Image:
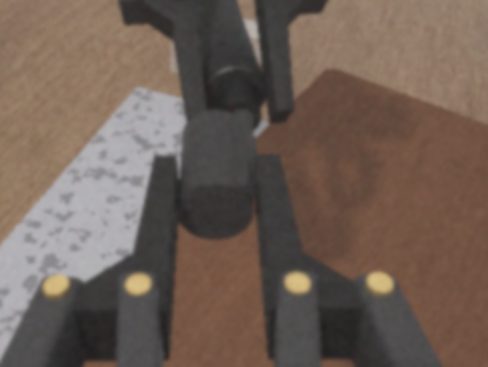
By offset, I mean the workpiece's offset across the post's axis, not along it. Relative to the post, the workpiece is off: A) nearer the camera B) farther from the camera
A
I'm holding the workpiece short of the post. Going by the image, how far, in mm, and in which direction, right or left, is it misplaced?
8.6 mm, left
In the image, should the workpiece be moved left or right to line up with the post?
Right
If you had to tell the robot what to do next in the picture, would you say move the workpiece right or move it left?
I'd say move it right.
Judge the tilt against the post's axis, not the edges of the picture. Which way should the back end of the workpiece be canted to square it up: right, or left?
It should be canted right.
